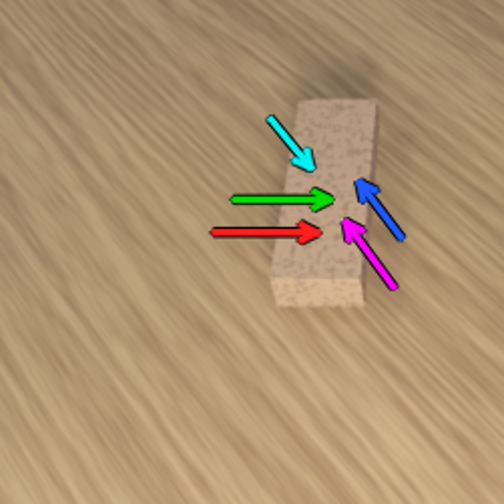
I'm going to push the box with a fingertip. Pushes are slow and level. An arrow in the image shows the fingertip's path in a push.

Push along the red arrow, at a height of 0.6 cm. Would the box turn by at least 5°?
Yes
